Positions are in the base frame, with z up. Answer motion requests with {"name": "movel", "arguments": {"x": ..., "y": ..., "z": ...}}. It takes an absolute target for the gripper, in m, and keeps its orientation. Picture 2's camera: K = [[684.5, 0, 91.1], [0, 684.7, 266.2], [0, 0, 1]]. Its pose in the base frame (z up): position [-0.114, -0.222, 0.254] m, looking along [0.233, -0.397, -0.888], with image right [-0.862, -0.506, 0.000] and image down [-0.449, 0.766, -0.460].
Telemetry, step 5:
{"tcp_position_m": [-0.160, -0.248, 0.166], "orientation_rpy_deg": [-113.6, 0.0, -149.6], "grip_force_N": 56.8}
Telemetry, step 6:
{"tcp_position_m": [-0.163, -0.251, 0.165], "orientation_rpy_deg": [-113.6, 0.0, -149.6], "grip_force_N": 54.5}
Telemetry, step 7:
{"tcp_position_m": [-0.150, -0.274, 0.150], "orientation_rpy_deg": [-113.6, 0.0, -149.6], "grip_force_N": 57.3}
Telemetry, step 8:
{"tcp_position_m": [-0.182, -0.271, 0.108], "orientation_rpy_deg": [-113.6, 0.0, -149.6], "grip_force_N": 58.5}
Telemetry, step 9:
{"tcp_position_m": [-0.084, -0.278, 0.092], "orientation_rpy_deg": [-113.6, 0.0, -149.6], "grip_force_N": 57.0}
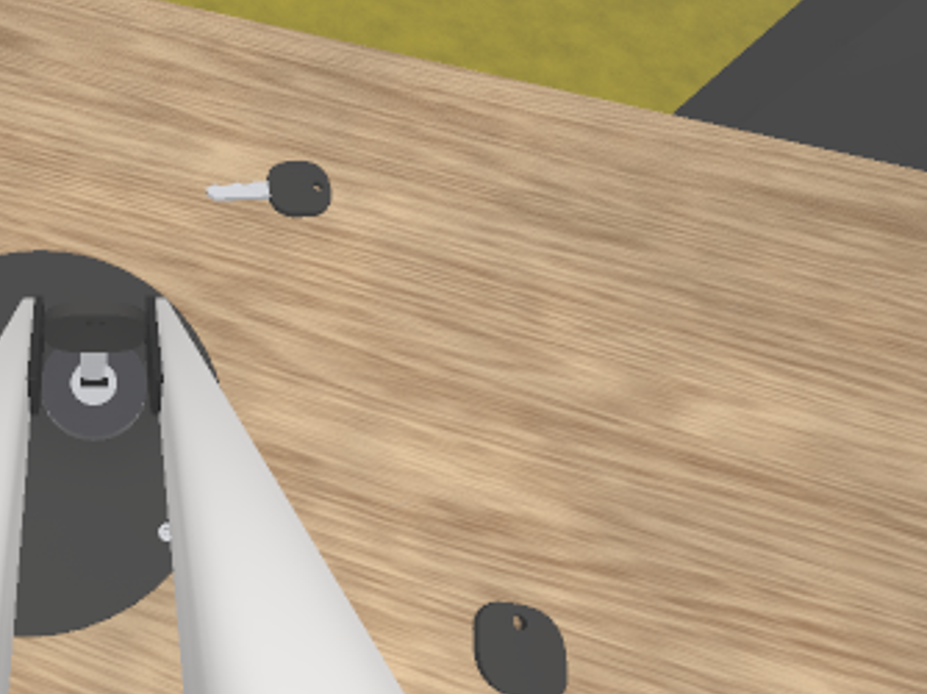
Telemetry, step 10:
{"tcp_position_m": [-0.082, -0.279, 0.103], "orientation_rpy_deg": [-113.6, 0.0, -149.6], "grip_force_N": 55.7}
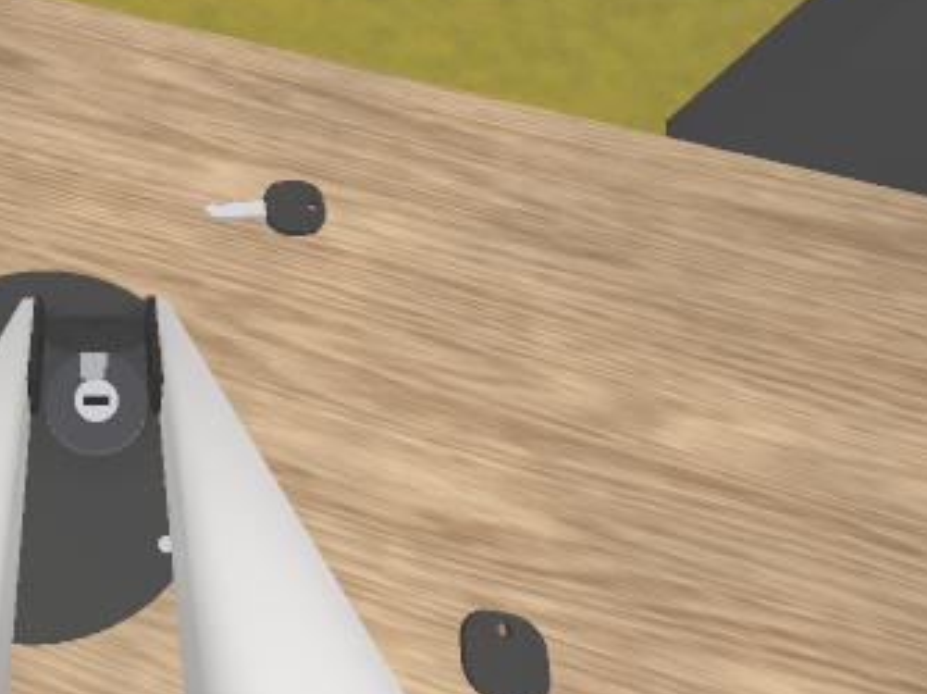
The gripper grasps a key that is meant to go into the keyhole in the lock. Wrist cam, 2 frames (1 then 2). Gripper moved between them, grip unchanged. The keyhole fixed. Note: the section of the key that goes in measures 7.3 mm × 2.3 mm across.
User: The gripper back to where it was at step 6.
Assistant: {"name": "movel", "arguments": {"x": -0.163, "y": -0.251, "z": 0.165}}
